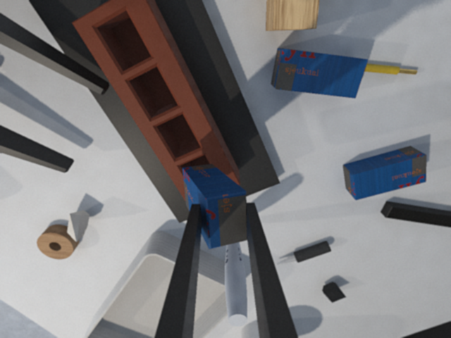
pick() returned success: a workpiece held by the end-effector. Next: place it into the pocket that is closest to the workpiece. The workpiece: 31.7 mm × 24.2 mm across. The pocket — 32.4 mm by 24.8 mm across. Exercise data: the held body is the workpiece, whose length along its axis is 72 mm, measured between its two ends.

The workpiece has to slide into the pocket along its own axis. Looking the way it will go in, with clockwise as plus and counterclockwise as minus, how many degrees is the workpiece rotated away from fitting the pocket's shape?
+24.0°

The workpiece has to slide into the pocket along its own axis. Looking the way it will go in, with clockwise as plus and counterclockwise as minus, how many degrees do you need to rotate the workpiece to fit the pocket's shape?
-24.0°

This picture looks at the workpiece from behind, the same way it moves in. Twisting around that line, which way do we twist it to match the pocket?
Counterclockwise.

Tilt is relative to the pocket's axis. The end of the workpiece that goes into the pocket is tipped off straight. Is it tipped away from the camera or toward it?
away

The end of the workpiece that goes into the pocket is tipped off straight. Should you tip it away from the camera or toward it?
toward

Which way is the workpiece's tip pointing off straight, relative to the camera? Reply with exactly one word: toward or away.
away

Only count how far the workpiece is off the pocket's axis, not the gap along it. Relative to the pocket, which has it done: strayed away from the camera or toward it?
toward

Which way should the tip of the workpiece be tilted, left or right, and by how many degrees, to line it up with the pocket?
Right, 16.0 degrees
